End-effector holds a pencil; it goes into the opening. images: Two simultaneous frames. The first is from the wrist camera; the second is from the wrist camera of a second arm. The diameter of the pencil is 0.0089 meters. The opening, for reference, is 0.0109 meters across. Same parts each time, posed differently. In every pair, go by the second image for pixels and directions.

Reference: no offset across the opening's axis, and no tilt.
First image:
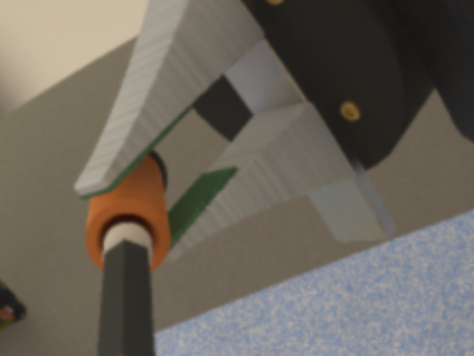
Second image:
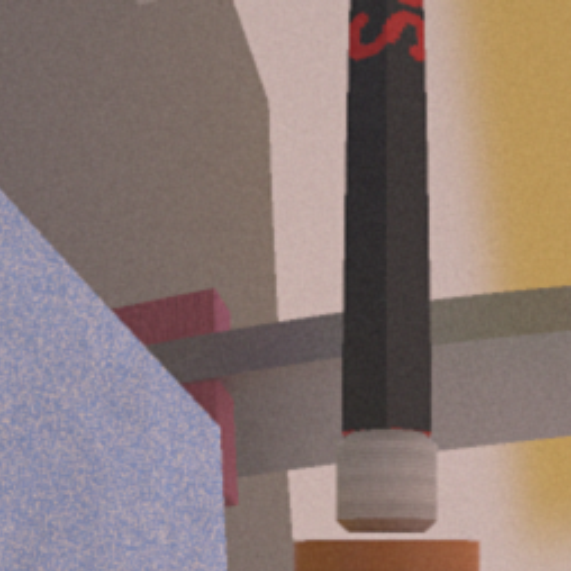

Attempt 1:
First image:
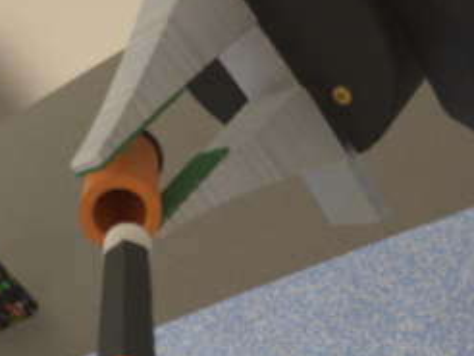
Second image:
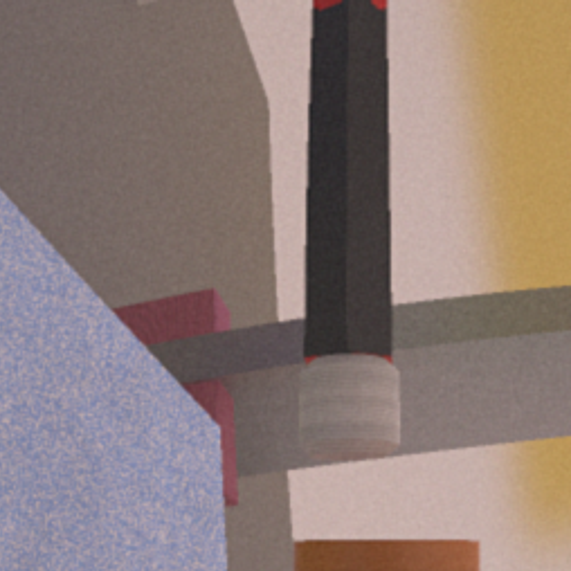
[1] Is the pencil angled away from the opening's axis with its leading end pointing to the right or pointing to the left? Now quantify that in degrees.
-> 1 degree right

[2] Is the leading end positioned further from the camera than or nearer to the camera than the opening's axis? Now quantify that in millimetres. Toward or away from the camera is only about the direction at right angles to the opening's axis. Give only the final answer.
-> 0.4 mm further

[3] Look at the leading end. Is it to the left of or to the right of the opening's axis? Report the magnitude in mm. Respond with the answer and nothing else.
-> 3.2 mm left

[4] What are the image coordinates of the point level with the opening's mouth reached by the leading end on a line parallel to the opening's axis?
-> (349, 541)

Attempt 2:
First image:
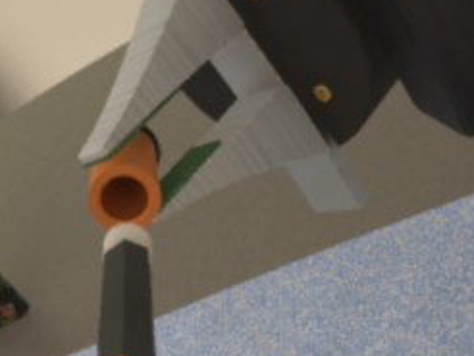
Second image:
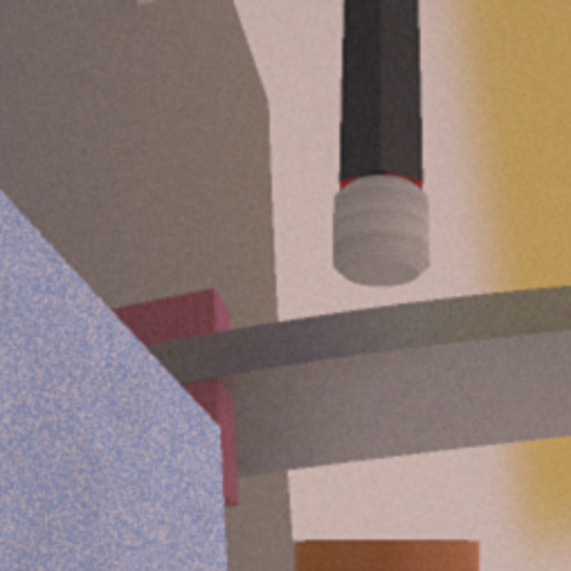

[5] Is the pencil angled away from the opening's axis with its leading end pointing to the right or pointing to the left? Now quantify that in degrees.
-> 0 degrees

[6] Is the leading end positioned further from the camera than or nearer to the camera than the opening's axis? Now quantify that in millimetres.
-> 0.7 mm nearer

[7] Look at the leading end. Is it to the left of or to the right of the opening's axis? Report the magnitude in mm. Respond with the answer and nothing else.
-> 0.5 mm left

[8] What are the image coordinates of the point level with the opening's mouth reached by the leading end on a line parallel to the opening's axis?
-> (380, 540)

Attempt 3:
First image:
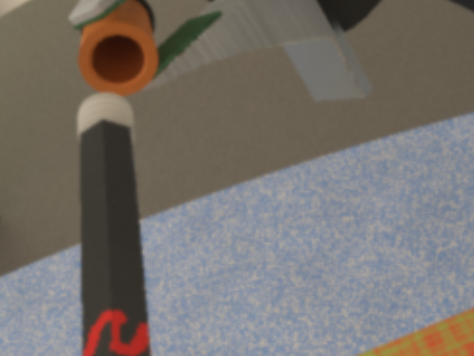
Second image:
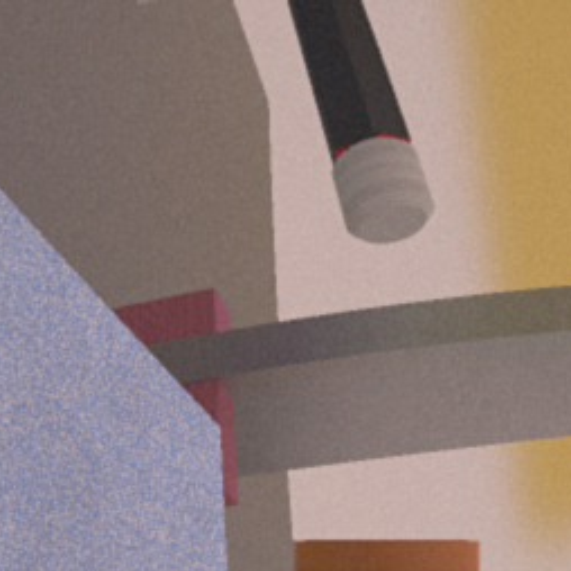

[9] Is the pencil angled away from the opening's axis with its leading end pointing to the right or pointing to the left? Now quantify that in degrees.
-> 14 degrees right

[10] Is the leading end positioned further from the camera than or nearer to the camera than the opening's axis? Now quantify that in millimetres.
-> 2.4 mm further

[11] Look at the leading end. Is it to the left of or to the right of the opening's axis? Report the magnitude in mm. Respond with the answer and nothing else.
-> 0.6 mm right

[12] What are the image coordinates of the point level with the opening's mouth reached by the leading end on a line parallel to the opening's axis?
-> (393, 541)

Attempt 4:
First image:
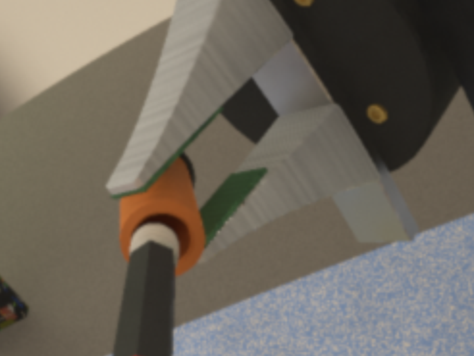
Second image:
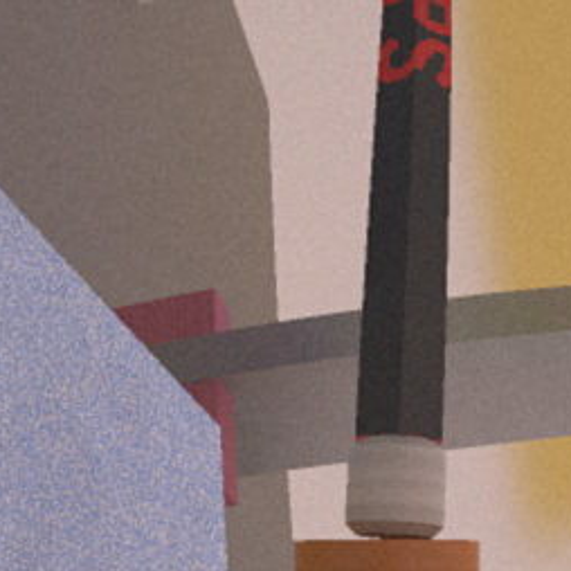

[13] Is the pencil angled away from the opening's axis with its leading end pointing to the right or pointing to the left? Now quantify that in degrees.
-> 3 degrees left

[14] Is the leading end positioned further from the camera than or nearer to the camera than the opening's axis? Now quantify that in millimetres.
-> 1.4 mm further

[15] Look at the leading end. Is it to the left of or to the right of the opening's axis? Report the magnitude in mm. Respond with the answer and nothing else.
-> 0.6 mm right

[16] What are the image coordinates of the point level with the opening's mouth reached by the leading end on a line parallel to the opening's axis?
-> (393, 541)

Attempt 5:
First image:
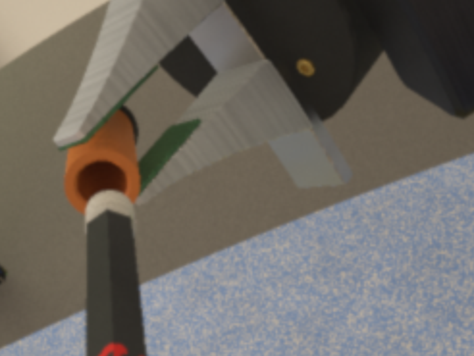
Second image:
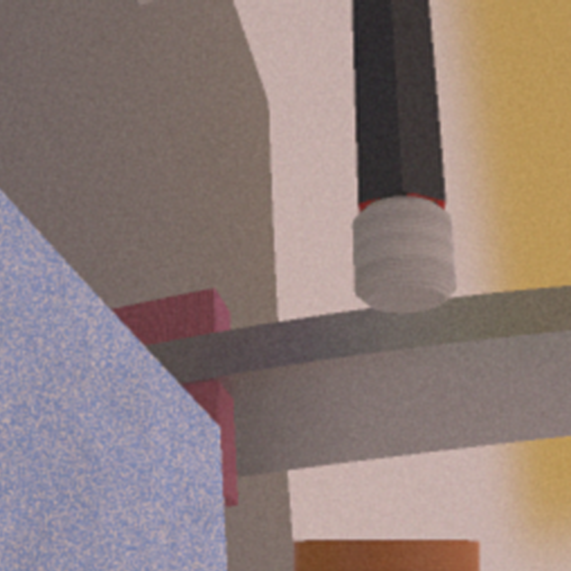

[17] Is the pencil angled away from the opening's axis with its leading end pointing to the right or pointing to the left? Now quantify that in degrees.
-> 2 degrees right

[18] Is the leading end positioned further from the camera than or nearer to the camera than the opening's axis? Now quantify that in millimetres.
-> 3.1 mm nearer

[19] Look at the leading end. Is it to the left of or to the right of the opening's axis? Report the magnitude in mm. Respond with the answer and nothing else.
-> 1.7 mm right

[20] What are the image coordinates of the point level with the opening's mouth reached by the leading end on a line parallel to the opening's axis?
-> (406, 540)
